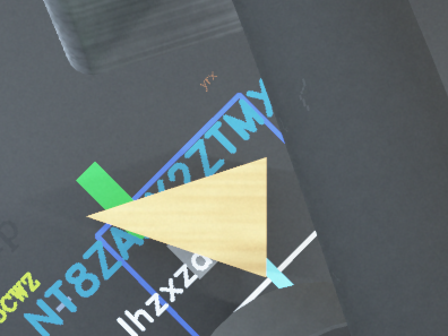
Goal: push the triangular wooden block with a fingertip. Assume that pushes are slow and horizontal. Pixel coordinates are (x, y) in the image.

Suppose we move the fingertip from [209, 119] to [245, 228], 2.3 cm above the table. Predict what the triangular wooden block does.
It slides, and turns clockwise by about 45° (seen from above).
